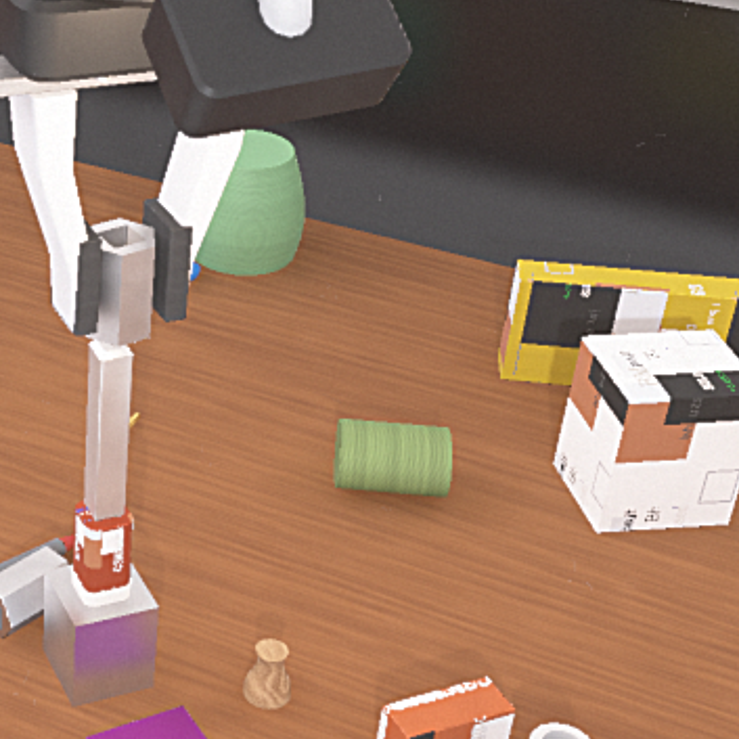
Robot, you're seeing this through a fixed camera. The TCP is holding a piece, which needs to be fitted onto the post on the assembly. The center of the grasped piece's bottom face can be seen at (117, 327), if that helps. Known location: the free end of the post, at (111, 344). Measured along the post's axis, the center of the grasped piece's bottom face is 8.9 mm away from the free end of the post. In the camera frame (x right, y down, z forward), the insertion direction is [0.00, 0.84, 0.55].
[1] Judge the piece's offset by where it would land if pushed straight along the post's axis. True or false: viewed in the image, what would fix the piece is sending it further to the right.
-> False
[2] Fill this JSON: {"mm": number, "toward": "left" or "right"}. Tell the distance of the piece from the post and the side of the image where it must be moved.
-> {"mm": 1.9, "toward": "left"}
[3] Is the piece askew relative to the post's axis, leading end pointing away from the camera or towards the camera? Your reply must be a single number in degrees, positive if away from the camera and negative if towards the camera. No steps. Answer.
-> 0
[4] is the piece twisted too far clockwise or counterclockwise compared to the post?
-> counterclockwise
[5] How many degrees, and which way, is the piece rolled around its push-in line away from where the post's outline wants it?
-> 10° counterclockwise.
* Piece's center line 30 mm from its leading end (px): (120, 255)
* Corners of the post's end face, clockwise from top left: (92, 339), (119, 334), (129, 348), (103, 353)
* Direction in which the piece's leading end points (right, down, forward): [0.00, 0.84, 0.55]
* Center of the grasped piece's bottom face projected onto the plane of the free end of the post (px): (116, 348)
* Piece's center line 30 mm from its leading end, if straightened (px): (120, 255)
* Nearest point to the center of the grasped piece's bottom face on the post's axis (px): (112, 323)
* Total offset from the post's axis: 3.3 mm
